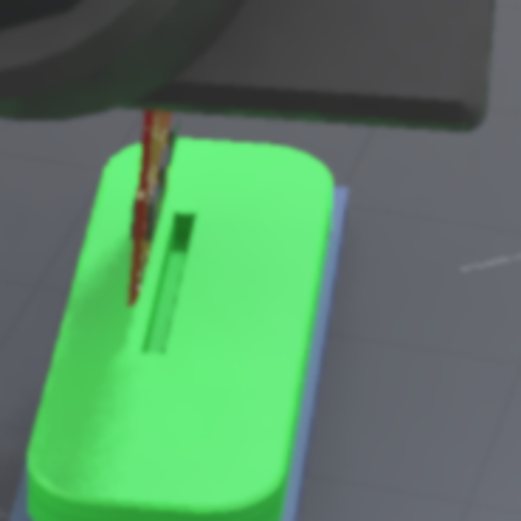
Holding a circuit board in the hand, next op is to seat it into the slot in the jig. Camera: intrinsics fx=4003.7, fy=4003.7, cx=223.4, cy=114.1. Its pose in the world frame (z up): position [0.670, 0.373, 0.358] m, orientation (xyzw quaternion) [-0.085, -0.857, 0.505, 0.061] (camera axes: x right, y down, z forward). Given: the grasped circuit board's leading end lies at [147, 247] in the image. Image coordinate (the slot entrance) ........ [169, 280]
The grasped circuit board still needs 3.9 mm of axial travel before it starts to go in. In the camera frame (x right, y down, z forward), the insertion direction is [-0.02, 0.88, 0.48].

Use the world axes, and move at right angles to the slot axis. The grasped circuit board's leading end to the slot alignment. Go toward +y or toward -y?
+y
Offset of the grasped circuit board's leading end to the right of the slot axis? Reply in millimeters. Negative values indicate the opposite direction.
-3.6
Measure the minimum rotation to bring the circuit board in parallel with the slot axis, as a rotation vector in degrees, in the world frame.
[-2, 4, 0]
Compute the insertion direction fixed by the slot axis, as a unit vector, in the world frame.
[0.00, 0.00, -1.00]
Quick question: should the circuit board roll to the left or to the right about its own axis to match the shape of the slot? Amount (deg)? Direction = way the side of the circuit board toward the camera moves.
0.0°
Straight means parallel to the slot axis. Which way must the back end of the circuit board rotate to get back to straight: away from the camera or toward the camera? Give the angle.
Toward the camera, 3.0°
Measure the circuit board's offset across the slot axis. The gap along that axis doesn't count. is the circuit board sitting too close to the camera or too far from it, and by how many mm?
too far from the camera, 4.2 mm
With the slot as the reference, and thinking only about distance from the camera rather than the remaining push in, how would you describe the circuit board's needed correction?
Closer to the camera
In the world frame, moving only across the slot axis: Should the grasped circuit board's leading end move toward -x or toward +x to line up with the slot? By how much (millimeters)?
-x, 2.7 mm
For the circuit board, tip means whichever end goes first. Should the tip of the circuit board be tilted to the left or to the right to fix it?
The tip should be tilted to the right.
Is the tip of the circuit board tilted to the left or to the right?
The tip is tilted to the left.
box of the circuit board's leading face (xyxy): [127, 189, 167, 307]
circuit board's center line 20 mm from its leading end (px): [157, 138]
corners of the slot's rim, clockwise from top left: [173, 211], [197, 213], [165, 354], [140, 352]
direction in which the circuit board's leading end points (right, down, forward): [-0.09, 0.90, 0.43]
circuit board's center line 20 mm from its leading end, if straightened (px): [149, 141]
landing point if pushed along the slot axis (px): [147, 267]
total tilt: 4.9°
